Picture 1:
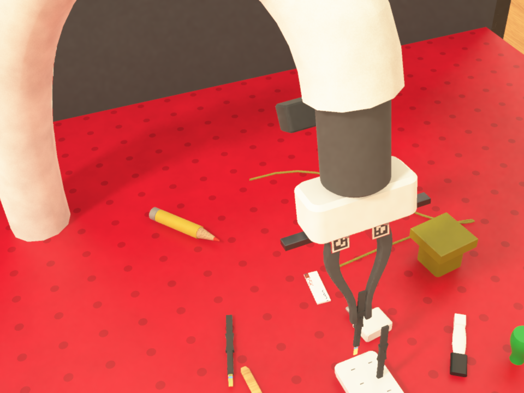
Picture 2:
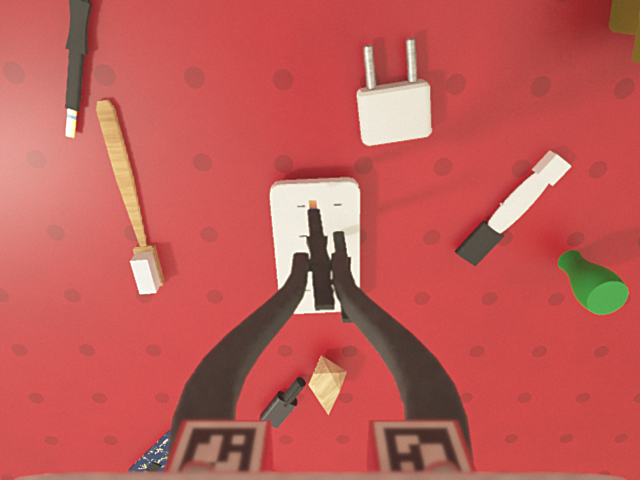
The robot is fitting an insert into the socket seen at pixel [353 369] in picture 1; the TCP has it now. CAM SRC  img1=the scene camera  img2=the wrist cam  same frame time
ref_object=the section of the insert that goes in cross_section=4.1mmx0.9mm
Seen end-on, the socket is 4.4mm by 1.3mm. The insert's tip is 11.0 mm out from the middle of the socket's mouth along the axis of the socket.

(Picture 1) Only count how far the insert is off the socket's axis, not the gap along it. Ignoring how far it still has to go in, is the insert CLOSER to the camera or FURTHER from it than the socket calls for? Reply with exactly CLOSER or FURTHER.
FURTHER
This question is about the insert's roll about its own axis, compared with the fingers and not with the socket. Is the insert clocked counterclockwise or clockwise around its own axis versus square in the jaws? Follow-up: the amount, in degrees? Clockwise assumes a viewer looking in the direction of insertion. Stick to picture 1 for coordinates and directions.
Hard to tell from this view: probably between 13° clockwise and 18° counterclockwise. A closer look or another angle would help.
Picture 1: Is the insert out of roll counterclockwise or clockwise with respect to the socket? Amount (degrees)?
Unclear from this view: somewhere between 15° clockwise and 16° counterclockwise. I'd look again from closer, or from another side.
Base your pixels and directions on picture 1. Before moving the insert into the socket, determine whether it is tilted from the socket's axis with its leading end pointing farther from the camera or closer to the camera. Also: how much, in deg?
Closer, 1°
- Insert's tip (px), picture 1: (355, 354)
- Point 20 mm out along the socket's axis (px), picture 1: (354, 356)
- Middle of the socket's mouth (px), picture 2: (301, 206)
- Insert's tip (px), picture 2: (312, 200)
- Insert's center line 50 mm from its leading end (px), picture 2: (318, 251)
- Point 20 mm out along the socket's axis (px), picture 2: (300, 223)
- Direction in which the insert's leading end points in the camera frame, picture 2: [-0.06, -0.46, 0.88]
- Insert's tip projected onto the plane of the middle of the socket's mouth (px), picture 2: (312, 192)
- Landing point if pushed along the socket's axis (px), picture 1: (354, 361)
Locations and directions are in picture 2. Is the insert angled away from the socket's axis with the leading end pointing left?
Yes
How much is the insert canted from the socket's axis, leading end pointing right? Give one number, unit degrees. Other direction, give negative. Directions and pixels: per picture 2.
-2
